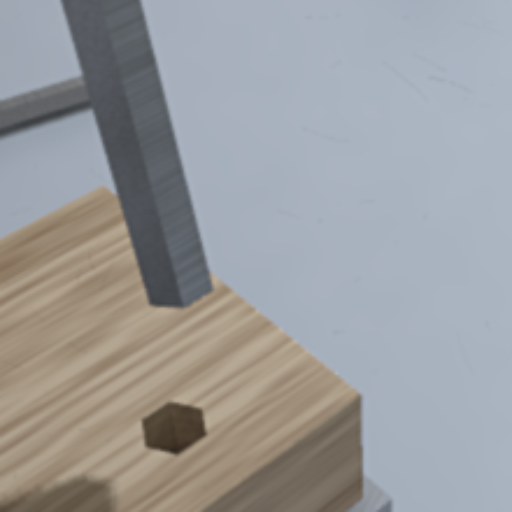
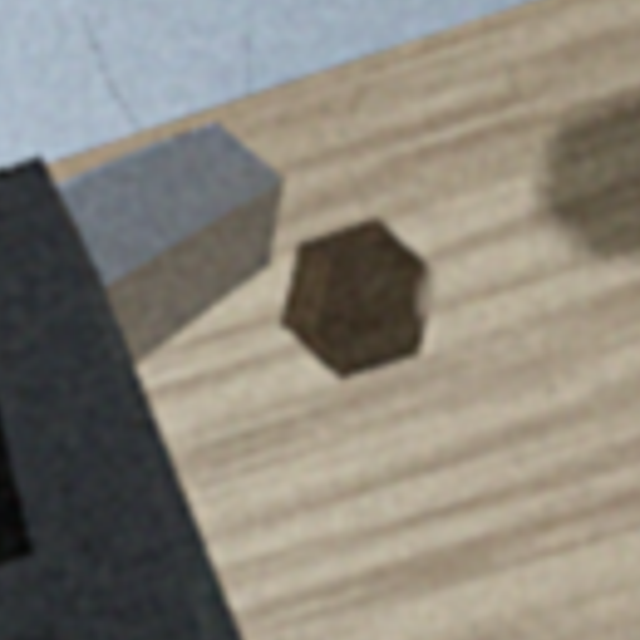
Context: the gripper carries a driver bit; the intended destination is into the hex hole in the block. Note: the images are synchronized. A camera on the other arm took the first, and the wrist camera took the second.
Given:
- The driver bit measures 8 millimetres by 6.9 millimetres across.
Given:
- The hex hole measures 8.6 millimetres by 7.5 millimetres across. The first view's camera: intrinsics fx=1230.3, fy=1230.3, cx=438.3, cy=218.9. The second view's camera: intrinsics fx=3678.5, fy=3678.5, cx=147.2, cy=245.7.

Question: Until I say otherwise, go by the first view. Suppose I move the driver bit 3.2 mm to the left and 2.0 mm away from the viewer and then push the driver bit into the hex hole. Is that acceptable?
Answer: Not yet. Tilt the driver bit's rear end 5 degrees to the right and 9 degrees toward the viewer, pivoting on its tip. Then make that move, and slide it straight in.
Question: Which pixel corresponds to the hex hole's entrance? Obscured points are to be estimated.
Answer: (173, 427)
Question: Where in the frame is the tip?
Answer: (180, 290)
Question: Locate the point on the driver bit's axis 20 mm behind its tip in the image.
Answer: (137, 131)
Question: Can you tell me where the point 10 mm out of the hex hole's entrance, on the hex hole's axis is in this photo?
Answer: (164, 373)
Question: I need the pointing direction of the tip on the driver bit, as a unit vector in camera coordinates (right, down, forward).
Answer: [0.10, 0.82, 0.56]
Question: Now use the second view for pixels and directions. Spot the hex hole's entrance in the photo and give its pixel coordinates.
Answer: (358, 299)
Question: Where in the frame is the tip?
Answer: (203, 207)
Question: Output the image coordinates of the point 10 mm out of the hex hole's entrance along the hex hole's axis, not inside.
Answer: (322, 286)
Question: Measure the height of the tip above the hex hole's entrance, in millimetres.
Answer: 24.8 mm
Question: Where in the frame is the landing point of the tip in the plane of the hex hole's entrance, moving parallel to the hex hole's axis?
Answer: (308, 248)
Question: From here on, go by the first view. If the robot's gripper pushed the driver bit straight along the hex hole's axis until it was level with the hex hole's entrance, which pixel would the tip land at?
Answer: (201, 435)
